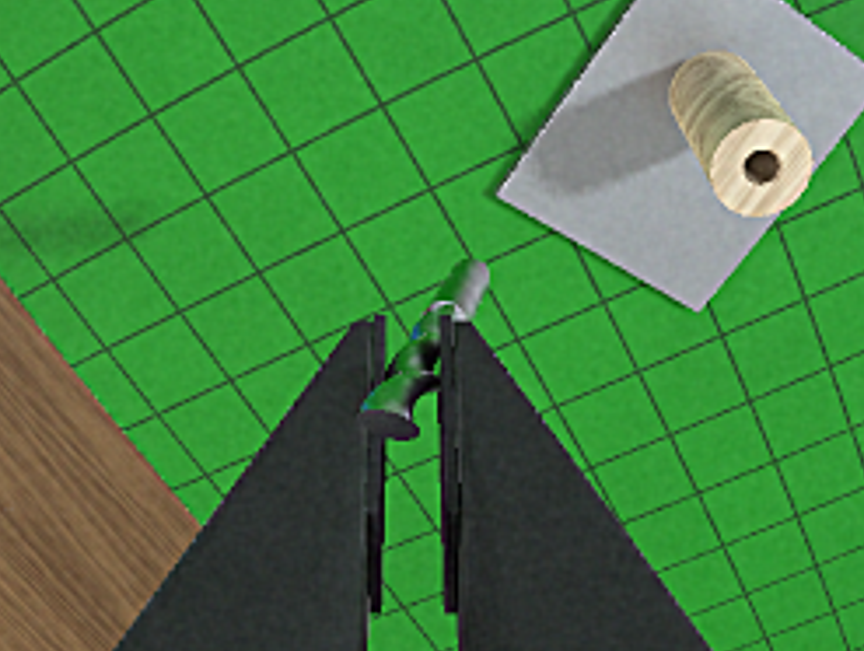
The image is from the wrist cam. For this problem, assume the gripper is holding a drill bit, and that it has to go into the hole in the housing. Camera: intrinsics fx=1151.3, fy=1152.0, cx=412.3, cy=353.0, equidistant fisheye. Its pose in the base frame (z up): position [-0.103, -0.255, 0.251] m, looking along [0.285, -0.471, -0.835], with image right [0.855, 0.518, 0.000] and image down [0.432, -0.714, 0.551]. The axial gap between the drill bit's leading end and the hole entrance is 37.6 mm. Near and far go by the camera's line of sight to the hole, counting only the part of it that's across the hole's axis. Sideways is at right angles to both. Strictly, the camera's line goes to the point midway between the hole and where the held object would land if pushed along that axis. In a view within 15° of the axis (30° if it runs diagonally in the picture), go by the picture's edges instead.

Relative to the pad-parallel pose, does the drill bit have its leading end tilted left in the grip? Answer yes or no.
no
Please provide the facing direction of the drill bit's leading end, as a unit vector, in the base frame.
[0.29, -0.18, -0.94]
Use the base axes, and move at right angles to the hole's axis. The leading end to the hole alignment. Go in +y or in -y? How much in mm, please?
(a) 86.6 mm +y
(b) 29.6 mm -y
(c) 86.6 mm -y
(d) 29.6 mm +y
d
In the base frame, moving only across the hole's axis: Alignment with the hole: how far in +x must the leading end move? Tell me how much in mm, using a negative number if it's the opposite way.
+45.7
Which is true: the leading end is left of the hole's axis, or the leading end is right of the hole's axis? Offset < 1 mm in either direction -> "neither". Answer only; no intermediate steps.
left
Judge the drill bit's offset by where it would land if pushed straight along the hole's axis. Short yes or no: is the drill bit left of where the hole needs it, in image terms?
Yes
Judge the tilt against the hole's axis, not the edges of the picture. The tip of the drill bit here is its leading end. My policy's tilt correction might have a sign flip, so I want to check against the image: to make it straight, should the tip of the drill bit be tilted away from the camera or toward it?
The tip should be tilted toward the camera.
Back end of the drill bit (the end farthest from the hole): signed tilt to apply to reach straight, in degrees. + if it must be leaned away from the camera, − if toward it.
20°
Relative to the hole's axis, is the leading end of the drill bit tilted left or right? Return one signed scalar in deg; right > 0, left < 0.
+1
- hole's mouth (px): (762, 168)
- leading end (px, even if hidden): (470, 277)
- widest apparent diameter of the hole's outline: 38 px
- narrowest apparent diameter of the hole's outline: 34 px
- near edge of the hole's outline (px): (757, 152)
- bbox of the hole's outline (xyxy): [743, 151, 780, 186]
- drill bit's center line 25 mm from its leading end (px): (449, 315)
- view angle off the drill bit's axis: 13°
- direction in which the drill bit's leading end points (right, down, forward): [0.16, -0.26, 0.95]
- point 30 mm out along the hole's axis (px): (810, 247)
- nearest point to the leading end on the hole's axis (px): (825, 271)
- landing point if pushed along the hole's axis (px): (461, 171)
